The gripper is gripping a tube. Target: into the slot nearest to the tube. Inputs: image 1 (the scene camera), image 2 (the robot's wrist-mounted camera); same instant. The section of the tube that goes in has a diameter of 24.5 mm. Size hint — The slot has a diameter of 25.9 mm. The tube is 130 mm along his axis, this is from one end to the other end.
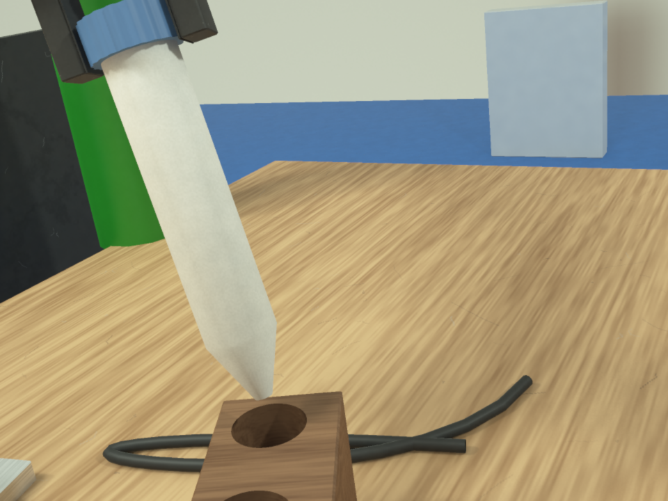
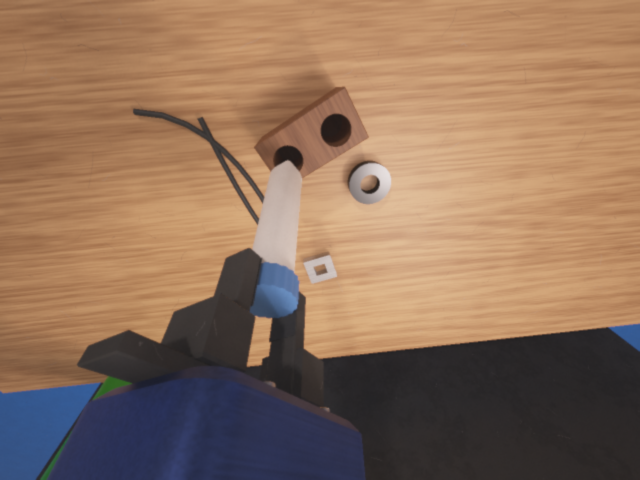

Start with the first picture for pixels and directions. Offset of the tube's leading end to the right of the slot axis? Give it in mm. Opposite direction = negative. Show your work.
Leading end at [263, 396], slot at [269, 424]
Gap along the axis ≈ 11.4 mm
Pushed straight in, it lands at [269, 425]
Its miss has a component of 0.1 px to the left
Scale that way ≈ 2.98 px/mm
Offset = 0.1 / 2.98 = 0.0 mm
So: 0.0

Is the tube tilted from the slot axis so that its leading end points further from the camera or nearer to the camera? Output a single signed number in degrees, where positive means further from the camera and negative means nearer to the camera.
-14

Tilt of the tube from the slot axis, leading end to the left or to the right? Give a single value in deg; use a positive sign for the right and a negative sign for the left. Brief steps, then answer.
Leading end at [263, 396]
50 mm back along its center line: [212, 255]
If it were straight, that would be at [238, 257]
The difference has a component of 25.9 px to the left
At about 3.19 px/mm, that's 25.9 / 3.19 = 8.1 mm
Its rear end leans asin(8.1 / 50) = 9° that way, so its leading end points to the right
So: 9
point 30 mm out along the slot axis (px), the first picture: [254, 346]
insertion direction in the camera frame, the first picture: [0.12, 0.92, 0.36]
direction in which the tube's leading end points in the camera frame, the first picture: [0.32, 0.94, 0.14]
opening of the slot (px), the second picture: [288, 160]
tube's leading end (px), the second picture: [288, 164]
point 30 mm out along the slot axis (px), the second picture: [287, 169]
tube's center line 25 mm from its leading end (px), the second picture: [285, 181]
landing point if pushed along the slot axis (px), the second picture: [288, 160]
